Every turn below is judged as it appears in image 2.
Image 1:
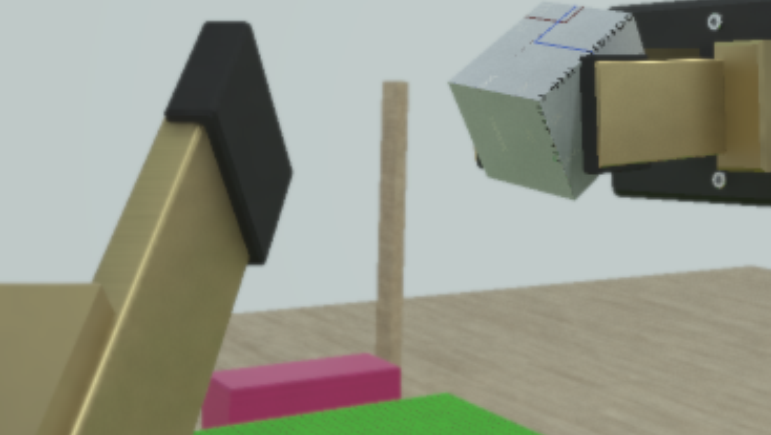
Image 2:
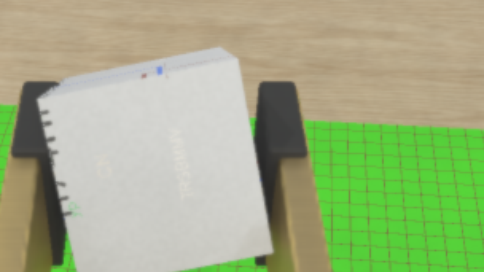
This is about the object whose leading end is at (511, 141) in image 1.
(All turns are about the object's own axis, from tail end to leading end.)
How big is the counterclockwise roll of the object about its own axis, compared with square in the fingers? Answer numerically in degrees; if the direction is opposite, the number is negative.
11.4
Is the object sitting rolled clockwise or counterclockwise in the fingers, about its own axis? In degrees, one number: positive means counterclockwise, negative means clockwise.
11.4
